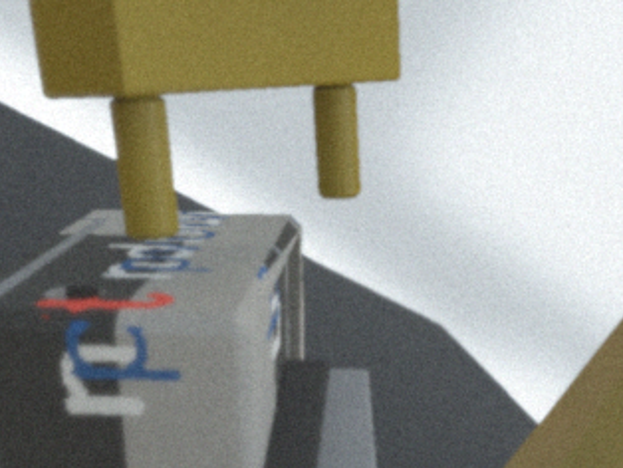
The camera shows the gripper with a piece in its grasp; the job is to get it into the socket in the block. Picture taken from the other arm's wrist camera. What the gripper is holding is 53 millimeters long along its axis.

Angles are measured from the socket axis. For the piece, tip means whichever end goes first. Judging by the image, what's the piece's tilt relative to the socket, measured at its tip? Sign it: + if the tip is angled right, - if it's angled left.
3°
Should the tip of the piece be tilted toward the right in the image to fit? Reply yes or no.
no
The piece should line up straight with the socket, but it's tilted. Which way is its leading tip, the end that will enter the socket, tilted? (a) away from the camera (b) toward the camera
b
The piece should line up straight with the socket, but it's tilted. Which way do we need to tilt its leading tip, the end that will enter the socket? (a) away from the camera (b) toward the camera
a
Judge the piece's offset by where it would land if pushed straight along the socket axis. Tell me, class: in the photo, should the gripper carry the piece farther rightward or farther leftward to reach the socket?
It should carry it farther leftward.
